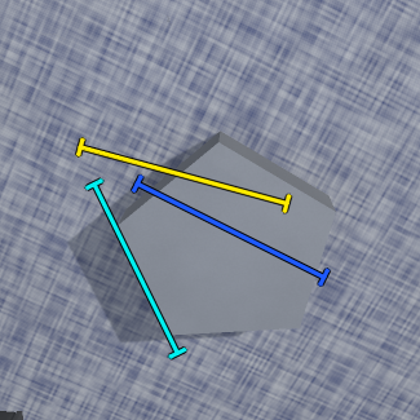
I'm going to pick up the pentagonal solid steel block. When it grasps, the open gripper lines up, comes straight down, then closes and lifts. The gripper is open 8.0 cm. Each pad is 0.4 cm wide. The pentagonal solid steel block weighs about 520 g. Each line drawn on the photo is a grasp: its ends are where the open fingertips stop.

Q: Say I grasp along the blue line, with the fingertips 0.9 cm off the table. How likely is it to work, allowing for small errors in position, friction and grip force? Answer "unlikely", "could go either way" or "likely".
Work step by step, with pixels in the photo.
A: Open fingertips: (137, 183) and (324, 277)
Way in: clear.
The fingers overlap it by 0.7 cm from their tips.
Width at the pads: 6.8 cm
Once gripped, the pads press on it about 20° from head-on.
Weight: about 520 g
Center of mass: (228, 241), 0.5 cm horizontally from the middle of where it's gripped
The pads can hold that.
Answer: likely
